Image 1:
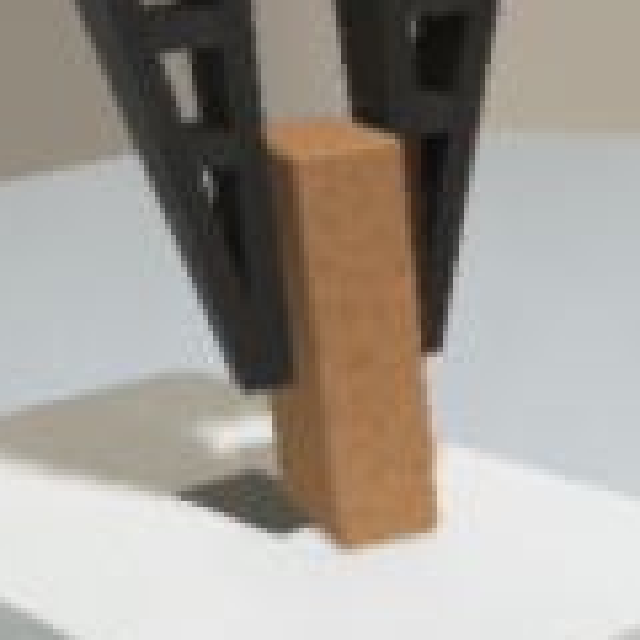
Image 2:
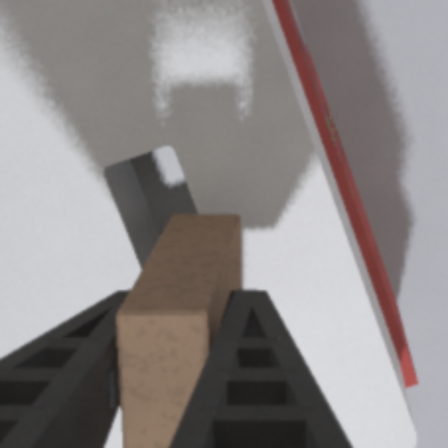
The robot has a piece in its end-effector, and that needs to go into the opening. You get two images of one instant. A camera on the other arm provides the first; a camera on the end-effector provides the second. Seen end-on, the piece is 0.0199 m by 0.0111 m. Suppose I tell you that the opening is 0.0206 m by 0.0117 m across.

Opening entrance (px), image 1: (265, 501)
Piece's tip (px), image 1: (358, 509)
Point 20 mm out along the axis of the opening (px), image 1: (250, 324)
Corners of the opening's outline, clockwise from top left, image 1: (168, 494), (253, 468), (366, 508), (279, 537)
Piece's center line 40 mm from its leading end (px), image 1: (313, 134)
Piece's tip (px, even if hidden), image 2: (207, 272)
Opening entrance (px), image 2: (159, 215)
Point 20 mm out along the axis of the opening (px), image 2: (142, 256)
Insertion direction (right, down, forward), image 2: [-0.06, -0.18, 0.98]
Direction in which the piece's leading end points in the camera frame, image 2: [0.00, -0.19, 0.98]
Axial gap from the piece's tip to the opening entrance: 1 mm
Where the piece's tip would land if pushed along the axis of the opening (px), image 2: (208, 271)
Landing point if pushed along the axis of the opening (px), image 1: (358, 514)
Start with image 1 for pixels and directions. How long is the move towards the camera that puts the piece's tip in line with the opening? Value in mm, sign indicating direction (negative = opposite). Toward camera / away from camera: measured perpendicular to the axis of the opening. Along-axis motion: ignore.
-7
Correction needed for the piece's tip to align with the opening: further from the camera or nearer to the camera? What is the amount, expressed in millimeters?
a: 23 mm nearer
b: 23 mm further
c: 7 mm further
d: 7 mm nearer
c
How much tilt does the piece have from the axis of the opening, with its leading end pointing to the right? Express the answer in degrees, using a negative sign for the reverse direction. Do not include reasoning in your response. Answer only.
3
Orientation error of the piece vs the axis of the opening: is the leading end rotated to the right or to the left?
Right
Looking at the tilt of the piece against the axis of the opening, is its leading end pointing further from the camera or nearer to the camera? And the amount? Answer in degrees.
Further, 2 degrees
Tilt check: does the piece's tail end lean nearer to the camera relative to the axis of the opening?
Yes
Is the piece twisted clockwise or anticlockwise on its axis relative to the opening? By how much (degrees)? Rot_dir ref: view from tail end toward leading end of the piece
Clockwise, 19 degrees
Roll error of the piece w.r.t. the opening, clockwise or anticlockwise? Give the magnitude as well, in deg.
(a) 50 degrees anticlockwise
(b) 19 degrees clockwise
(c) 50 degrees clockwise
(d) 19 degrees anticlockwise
b
